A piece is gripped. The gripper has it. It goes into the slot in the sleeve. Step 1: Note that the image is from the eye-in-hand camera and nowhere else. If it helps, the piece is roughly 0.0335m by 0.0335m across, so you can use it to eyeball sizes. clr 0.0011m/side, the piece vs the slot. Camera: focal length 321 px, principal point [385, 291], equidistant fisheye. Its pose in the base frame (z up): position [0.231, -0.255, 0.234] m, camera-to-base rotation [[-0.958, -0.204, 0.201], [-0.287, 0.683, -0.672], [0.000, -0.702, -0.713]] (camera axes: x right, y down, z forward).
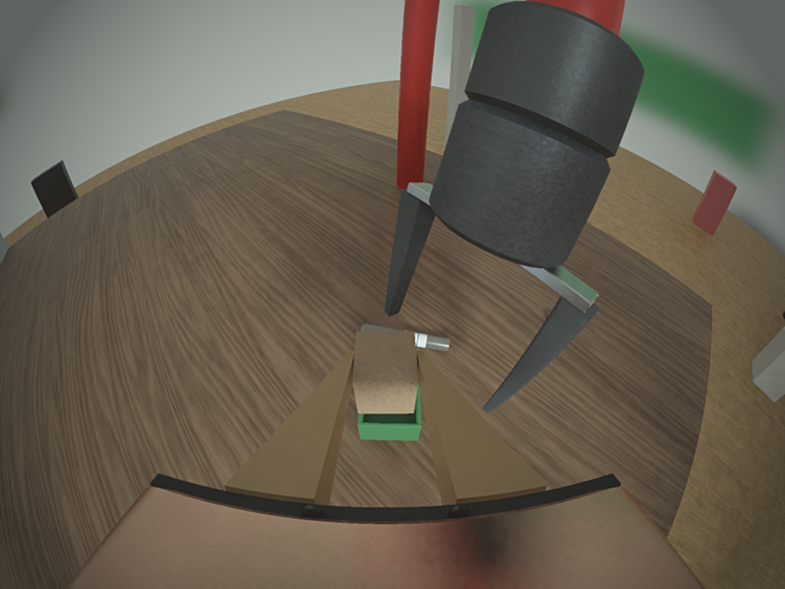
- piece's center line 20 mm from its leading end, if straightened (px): [385, 374]
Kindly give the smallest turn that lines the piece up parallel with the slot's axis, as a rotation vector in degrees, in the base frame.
[-2, -1, 0]
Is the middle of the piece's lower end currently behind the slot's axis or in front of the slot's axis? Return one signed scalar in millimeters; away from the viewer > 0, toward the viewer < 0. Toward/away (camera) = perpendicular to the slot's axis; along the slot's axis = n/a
-4.0
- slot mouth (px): [390, 398]
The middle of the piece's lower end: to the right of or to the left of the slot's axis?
left
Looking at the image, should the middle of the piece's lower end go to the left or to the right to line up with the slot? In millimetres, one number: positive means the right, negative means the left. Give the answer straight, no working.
+2.9
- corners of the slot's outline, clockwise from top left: [365, 375], [415, 376], [416, 422], [362, 421]
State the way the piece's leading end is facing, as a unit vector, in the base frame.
[-0.02, 0.04, -1.00]
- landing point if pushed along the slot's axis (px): [385, 403]
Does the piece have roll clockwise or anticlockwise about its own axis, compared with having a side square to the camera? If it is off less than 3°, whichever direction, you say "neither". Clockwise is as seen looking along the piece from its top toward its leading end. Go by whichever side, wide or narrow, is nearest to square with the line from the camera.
neither
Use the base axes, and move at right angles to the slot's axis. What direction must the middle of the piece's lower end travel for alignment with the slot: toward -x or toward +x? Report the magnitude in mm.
-x, 1.7 mm
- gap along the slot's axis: 20.9 mm
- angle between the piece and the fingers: 57°
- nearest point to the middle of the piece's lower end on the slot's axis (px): [390, 384]
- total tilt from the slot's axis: 3°
